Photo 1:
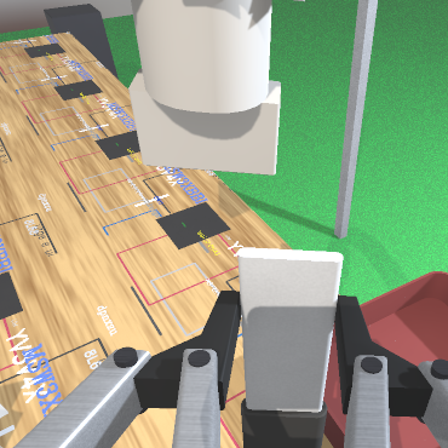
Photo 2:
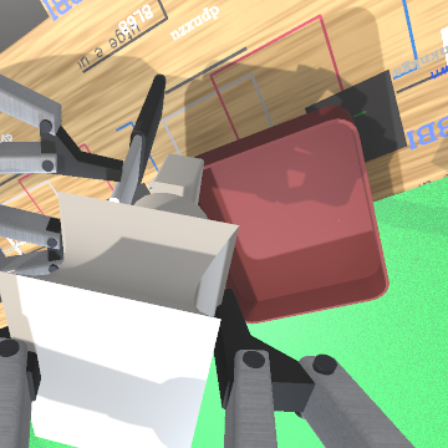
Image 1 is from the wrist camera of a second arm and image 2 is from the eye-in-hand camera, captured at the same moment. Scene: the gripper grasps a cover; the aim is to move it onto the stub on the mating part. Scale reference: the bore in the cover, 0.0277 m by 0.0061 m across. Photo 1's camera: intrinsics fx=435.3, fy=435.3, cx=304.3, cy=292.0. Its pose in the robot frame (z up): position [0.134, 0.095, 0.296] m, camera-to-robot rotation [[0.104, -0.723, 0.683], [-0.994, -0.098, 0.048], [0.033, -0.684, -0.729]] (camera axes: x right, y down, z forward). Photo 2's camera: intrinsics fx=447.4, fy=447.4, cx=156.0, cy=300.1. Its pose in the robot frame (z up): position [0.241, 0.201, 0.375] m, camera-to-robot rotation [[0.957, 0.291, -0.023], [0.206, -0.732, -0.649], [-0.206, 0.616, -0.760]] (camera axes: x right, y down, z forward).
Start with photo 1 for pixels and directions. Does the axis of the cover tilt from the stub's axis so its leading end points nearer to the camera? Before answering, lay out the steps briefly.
If it were straight, the cover would be seen about 66° from end-on
It's seen about 58° from end-on
Its back end leans 66 - 58 = 8° nearer to the camera, so its leading end points further from the camera
=> No

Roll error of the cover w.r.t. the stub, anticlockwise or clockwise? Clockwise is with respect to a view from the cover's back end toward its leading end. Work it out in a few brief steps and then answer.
Across its leading end, its midline runs from [147, 153] to [276, 163]
Matched to the stub, that would run from [148, 151] to [275, 164]
So it's rolled about 3° anticlockwise
=> Anticlockwise

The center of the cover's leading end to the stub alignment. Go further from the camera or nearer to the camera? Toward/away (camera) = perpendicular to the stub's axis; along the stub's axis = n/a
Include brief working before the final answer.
Photo 1: leading end at [212, 158], stub at [290, 254]
Photo 2: leading end at [180, 202], stub at [112, 226]
Let g be the gap along the axis, d the offset away from photo 1's camera, and s the offset to the right in photo 1
s ≈ -18.9 mm
In photo 1 it looks 24.5 mm out along the axis: 0.81 g + 0.59 d + 0.07 s = 24.5
In photo 2 it looks 19.0 mm across the axis (right is positive): 0.94 d + 0.35 s = 19.0
Solving: g = 12.0 mm, d = 27.2 mm
=> Nearer
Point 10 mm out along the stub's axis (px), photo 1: [292, 219]
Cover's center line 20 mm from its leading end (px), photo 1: [208, 81]
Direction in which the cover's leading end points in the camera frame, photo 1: [-0.11, 0.66, 0.74]
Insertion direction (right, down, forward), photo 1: [-0.06, 0.75, 0.66]
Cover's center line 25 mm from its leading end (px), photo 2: [164, 243]
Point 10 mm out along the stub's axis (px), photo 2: [107, 240]
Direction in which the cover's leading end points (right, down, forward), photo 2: [0.24, -0.66, 0.71]
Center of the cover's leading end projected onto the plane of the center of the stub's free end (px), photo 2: [182, 185]
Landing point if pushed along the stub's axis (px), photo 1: [216, 198]

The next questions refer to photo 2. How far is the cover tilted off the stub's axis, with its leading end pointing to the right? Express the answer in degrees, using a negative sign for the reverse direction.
7

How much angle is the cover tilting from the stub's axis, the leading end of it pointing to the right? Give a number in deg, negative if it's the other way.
7
